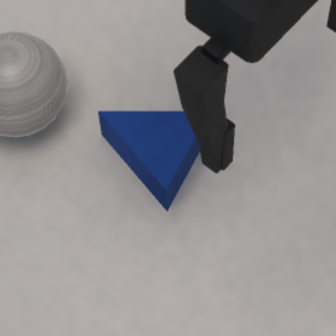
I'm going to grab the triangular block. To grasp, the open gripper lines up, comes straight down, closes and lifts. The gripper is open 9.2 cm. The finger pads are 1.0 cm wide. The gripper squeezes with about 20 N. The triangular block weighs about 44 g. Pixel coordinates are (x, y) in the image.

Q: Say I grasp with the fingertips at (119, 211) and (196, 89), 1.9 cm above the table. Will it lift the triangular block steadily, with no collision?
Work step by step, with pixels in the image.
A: Way in: clear.
The fingers overlap it by 1.0 cm from their tips.
Width at the pads: 4.4 cm
Once gripped, the pads press on it about 25° from head-on.
Weight: about 44 g
Center of mass: (158, 148), 0.2 cm horizontally from the middle of where it's gripped
The pads can hold that.
Answer: Yes.
